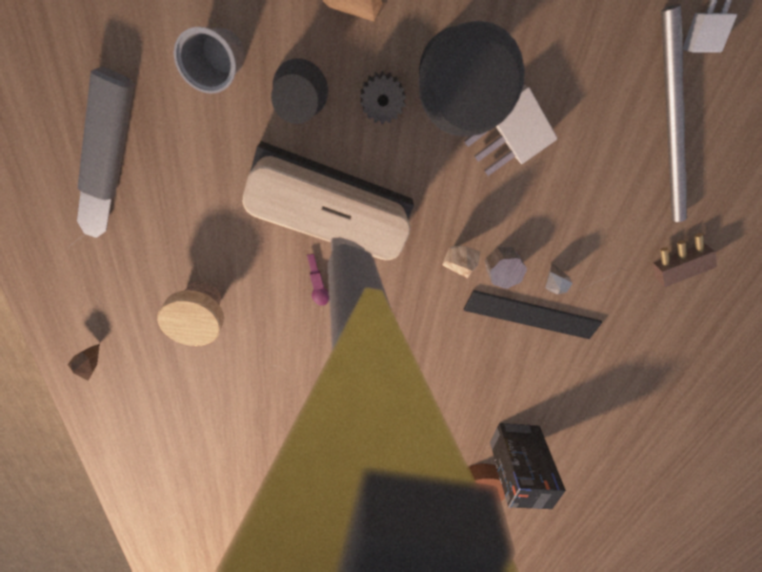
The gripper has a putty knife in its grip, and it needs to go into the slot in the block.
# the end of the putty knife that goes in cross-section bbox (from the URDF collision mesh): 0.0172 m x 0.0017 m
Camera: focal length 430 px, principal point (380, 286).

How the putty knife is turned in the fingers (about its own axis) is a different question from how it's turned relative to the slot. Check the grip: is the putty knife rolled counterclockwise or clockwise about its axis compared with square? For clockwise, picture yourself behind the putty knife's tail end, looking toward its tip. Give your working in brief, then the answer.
Across its tip, its midline runs from (340, 237) to (353, 242)
Square in the fingers, that would run from (339, 238) to (353, 240)
So it's rolled about 10° clockwise
Answer: clockwise

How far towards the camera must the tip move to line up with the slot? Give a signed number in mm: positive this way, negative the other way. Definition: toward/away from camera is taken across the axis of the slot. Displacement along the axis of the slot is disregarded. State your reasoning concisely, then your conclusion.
Tip at (346, 239), slot at (336, 212)
Gap along the axis ≈ 36.9 mm
Pushed straight in, it lands at (345, 215)
Its miss has a component of 3.1 px farther from the camera
Scale that way ≈ 1.63 px/mm
Offset = 3.1 / 1.63 = 1.9 mm
Answer: 1.9

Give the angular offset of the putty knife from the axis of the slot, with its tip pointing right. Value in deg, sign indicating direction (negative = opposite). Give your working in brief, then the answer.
Tip at (346, 239)
50 mm back along its center line: (353, 275)
If it were straight, that would be at (348, 286)
The difference has a component of 4.8 px right
At about 2.44 px/mm, that's 4.8 / 2.44 = 2.0 mm
Its tail end leans asin(2.0 / 50) = 2° that way, so its tip points left
Answer: -2

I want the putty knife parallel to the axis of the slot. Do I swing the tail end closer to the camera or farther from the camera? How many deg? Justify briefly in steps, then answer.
Tip at (346, 239)
50 mm back along its center line: (353, 275)
If it were straight, that would be at (348, 286)
The difference has a component of 10.7 px closer to the camera
At about 2.16 px/mm, that's 10.7 / 2.16 = 5.0 mm
Its tail end leans asin(5.0 / 50) = 6° that way, so its tip points farther from the camera
Answer: 6 degrees farther

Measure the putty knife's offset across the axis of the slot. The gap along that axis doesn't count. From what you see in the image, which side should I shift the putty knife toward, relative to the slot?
The left

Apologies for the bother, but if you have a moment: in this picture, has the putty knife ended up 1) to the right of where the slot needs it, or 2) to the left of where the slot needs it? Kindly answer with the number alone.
1
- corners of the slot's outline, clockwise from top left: (322, 205), (352, 216), (350, 219), (321, 209)
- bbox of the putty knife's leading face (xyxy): [339, 236, 353, 242]
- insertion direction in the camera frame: [-0.09, -0.48, 0.88]
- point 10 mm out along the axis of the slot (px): (336, 218)
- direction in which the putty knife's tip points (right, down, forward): [-0.13, -0.39, 0.91]
